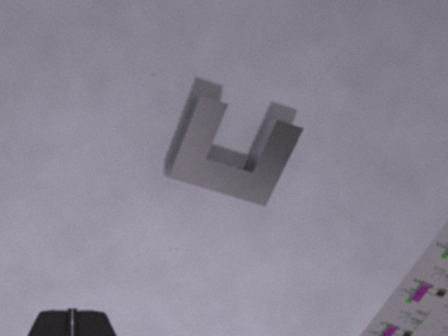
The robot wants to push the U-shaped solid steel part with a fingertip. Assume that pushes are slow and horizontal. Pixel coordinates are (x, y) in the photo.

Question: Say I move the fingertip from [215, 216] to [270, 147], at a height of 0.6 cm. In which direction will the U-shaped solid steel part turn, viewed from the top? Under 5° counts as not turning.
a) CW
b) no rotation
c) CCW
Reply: c

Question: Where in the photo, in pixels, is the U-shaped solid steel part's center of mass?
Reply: [227, 158]

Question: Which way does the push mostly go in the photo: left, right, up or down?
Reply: up
